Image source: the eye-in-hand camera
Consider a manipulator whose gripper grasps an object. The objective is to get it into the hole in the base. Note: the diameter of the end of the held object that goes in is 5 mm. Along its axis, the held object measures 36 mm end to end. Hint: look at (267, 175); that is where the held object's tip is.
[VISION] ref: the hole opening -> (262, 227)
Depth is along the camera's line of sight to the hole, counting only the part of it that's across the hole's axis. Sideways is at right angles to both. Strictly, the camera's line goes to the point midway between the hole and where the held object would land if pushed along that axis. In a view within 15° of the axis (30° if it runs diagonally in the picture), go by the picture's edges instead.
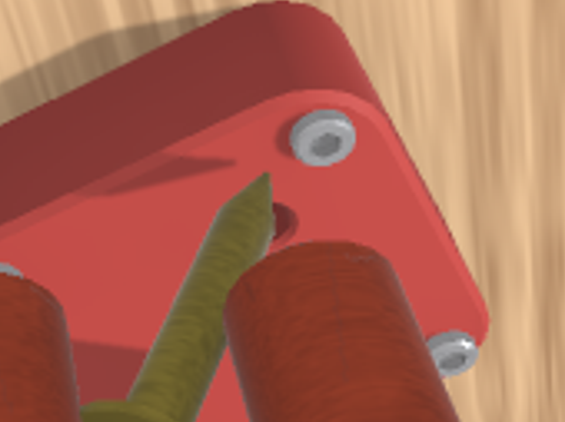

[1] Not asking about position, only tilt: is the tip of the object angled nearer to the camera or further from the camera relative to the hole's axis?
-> further
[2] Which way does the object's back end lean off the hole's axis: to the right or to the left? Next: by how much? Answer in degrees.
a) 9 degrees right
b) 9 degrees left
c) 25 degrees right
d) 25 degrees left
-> d
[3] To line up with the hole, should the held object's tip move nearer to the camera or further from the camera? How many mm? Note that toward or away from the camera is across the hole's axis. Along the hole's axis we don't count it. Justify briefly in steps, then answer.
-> Tip at (267, 175), hole at (262, 227)
Gap along the axis ≈ 2.3 mm
Pushed straight in, it lands at (260, 157)
Its miss has a component of 67.4 px nearer to the camera
Scale that way ≈ 7.7 px/mm
Offset = 67.4 / 7.7 = 8.8 mm
Answer: 8.8 mm further
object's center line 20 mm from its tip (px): (201, 319)
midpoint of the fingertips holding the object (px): (143, 312)
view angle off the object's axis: 38 degrees
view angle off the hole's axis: 47 degrees
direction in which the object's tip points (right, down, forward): [0.41, -0.48, 0.78]
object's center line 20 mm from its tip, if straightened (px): (329, 352)
